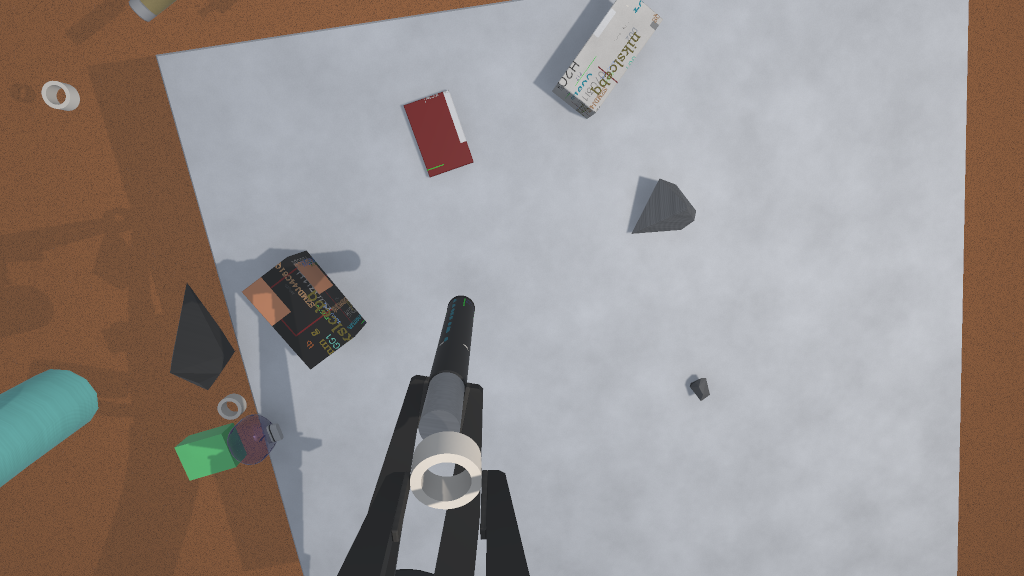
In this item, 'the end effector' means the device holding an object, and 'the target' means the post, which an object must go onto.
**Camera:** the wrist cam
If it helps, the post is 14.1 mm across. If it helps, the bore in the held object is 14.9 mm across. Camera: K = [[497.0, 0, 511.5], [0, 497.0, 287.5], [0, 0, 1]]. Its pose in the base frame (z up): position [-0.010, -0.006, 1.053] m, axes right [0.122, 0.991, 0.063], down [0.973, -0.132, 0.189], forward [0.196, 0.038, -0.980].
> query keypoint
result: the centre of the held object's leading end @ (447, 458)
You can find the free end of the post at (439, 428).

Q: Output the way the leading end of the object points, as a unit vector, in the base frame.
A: [-0.20, 0.00, -0.98]
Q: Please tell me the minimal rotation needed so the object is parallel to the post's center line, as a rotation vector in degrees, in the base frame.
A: [2, -6, 0]
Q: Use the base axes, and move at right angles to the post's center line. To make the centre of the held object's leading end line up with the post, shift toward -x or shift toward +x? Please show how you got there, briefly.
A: Move to the right ≈ -4.1 mm, along [0.29, 0.96, 0.01]
Move further from the camera ≈ -0.9 mm, along [0.95, -0.29, -0.10]
x: -4.1 × 0.29 + -0.9 × 0.95 = -2.0 mm
=> -x
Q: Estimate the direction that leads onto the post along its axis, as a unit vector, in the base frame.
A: [-0.10, 0.04, -0.99]
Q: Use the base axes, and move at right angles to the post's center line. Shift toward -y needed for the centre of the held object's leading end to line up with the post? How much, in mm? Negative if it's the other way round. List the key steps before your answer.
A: Move to the right ≈ -4.1 mm, along [0.29, 0.96, 0.01]
Move further from the camera ≈ -0.9 mm, along [0.95, -0.29, -0.10]
y: -4.1 × 0.96 + -0.9 × -0.29 = -3.7 mm
=> 3.7
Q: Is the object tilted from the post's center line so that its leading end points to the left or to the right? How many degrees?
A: left, 4°
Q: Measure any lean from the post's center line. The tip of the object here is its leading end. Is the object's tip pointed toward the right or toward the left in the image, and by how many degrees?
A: Toward the left, 4°
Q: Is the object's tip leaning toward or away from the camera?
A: It's leaning toward the camera.
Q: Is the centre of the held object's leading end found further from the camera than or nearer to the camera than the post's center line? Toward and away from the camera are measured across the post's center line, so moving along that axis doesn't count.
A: further
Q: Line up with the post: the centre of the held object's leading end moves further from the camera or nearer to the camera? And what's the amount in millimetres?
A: nearer, 0.9 mm
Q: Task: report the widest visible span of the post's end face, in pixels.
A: 42 px
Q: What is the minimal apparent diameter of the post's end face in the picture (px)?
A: 36 px
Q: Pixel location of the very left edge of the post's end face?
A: (418, 425)
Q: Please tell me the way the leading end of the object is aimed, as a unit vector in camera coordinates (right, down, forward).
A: [-0.09, -0.38, 0.92]
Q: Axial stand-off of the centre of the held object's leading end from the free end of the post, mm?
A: 14.3 mm
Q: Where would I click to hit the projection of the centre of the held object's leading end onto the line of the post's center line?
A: (434, 453)
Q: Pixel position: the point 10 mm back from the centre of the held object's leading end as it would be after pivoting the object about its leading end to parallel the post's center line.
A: (444, 478)
